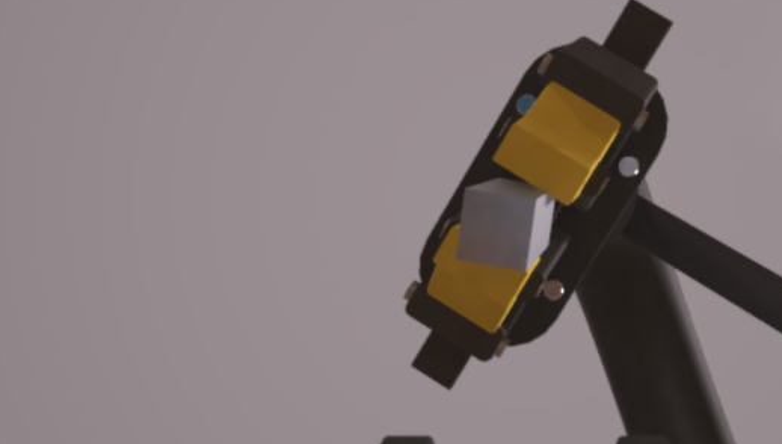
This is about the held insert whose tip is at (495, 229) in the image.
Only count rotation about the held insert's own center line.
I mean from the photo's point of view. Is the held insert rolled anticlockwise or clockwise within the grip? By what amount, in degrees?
23° anticlockwise

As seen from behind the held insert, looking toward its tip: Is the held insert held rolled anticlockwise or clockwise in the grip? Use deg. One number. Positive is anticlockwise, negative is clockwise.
-23

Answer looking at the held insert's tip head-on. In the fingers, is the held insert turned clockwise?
no
